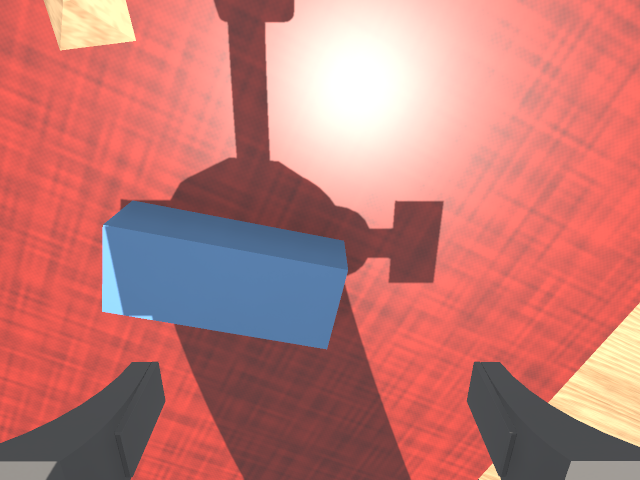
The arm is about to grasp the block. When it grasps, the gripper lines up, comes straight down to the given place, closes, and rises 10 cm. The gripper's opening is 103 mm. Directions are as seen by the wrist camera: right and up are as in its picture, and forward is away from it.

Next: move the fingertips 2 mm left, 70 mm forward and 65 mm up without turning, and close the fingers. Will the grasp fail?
Yes.
